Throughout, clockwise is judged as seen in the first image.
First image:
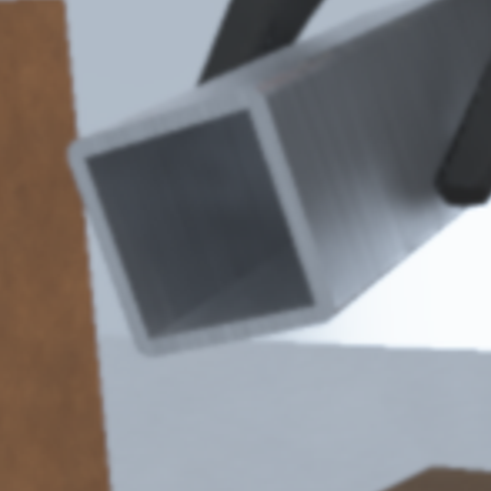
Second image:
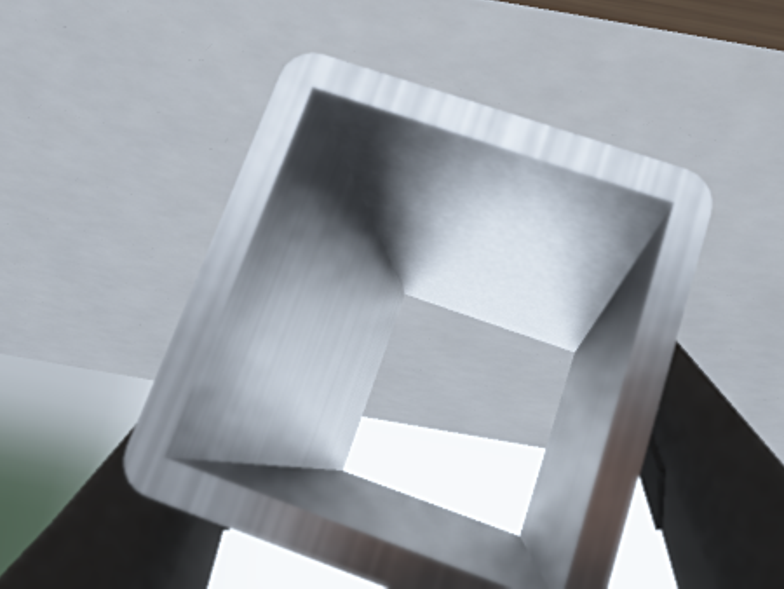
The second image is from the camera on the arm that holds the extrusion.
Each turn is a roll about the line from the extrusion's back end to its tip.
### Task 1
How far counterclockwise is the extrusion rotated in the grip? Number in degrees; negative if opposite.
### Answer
19

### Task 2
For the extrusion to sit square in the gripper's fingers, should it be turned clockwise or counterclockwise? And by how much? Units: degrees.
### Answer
clockwise, 19 degrees

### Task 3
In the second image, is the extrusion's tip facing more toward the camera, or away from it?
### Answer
away

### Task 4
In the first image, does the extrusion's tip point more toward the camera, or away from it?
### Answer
toward
